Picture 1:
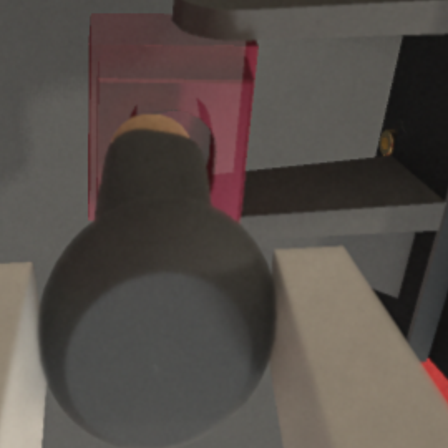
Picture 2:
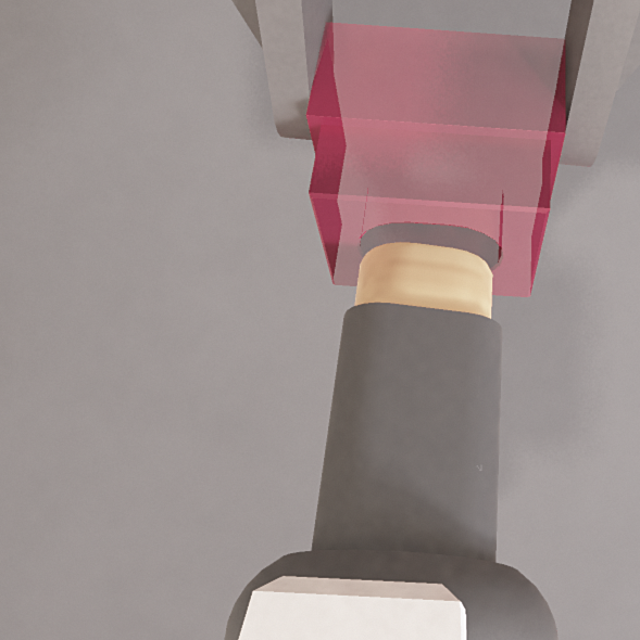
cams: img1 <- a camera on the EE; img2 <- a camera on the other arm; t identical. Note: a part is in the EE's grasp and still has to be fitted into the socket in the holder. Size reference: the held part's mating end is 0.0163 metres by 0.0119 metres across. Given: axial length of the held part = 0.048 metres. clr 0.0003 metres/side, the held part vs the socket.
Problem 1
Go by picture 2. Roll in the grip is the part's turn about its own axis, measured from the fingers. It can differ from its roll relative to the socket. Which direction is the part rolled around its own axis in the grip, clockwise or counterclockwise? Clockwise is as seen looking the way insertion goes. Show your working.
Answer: Across its tip, its midline runs from x=365, y=259 to x=487, y=275
Square in the fingers, that would run from x=365, y=266 to x=489, y=268
So it's rolled about 14° clockwise
Final answer: clockwise

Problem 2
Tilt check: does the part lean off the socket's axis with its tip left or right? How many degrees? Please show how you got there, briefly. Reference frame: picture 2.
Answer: Tip at x=427, y=267
30 mm back along its center line: x=405, y=520
If it were straight, that would be at x=403, y=520
The difference has a component of 2.6 px right
At about 9.62 px/mm, that's 2.6 / 9.62 = 0.3 mm
Its tail end leans asin(0.3 / 30) = 1° that way, so its tip points left
Final answer: left, 1°

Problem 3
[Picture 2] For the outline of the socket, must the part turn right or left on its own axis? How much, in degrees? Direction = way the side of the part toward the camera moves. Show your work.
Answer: Across its tip, its midline runs from x=365, y=259 to x=487, y=275
Matched to the socket, that would run from x=365, y=264 to x=488, y=271
So it's rolled about 9° right
Final answer: left, 9°

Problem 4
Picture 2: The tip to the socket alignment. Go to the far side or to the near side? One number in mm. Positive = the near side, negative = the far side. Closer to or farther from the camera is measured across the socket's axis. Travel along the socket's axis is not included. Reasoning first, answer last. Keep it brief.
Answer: Picture 2: tip at x=427, y=267, socket at x=430, y=252
Picture 1: tip at x=147, y=164, socket at x=170, y=166
Let g be the gap along the axis, d the offset away from picture 2's camera, and s the offset to the right in picture 2
s ≈ -0.2 mm
In picture 2 it looks 1.9 mm out along the axis: 0.87 g + 0.48 d = 1.9
In picture 1 it looks -3.4 mm across the axis (right is positive): -0.98 d - 0.19 s = -3.4
Solving: g = 0.2 mm, d = 3.5 mm
Final answer: 3.5

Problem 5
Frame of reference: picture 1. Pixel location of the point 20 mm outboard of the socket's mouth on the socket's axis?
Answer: x=176, y=235

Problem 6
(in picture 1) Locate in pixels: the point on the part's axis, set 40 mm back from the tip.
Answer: x=155, y=323

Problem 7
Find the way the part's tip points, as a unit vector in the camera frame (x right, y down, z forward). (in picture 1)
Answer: [0.02, -0.60, 0.80]

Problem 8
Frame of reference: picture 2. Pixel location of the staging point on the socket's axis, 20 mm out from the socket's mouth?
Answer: x=415, y=415

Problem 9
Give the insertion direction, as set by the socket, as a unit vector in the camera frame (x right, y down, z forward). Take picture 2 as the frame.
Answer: [0.05, -0.87, 0.49]

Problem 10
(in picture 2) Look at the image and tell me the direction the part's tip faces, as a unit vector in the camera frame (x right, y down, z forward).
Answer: [0.04, -0.87, 0.50]

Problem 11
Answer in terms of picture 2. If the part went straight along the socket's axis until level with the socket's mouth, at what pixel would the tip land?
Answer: x=427, y=266

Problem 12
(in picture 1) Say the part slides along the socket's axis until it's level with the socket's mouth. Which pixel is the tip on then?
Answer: x=147, y=163

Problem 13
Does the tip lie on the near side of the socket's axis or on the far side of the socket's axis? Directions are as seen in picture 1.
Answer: near side
